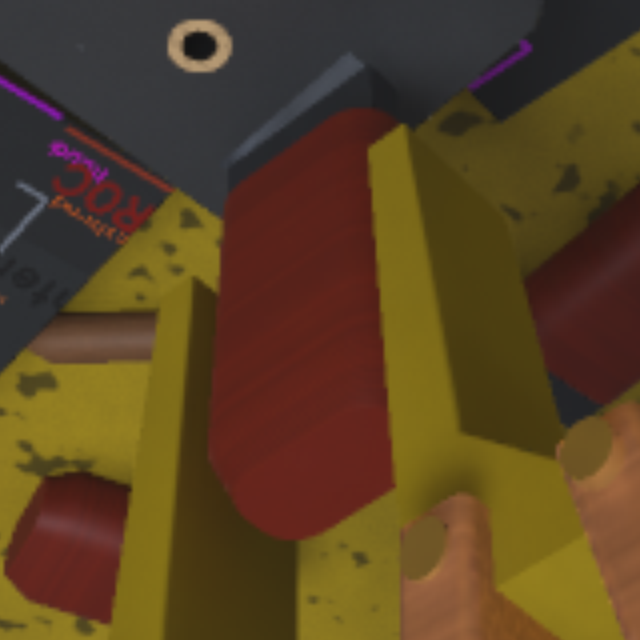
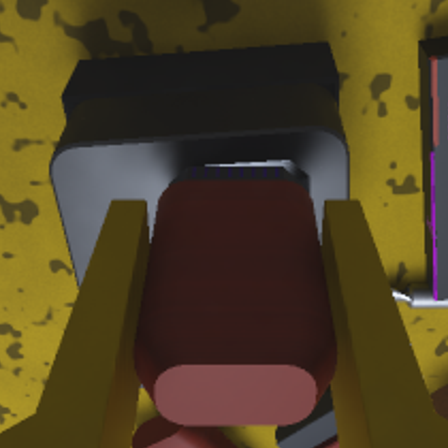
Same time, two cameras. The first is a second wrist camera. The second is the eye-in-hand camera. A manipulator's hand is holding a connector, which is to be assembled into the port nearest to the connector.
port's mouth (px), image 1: [308, 129]
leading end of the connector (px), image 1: [320, 135]
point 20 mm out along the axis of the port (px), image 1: [309, 240]
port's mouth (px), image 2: [243, 185]
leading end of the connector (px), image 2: [235, 187]
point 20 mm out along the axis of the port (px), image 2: [245, 249]
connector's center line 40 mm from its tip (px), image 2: [235, 342]
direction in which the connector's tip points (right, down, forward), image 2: [0.00, -0.55, 0.84]
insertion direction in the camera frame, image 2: [0.00, -0.55, 0.84]
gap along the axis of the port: 2 mm
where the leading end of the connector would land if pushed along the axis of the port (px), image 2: [235, 181]
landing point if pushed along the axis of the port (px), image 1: [320, 125]

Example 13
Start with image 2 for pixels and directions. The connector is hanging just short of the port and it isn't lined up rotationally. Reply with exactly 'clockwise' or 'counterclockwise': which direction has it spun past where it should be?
clockwise

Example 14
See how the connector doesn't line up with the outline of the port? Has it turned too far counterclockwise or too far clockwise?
clockwise

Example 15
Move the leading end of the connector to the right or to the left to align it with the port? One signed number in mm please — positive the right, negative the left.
2

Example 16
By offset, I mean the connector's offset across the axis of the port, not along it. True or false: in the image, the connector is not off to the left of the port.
False

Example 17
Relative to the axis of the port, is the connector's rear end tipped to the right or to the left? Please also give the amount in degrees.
0°

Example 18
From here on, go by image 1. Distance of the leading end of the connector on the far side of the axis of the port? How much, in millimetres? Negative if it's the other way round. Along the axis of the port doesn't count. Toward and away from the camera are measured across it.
0
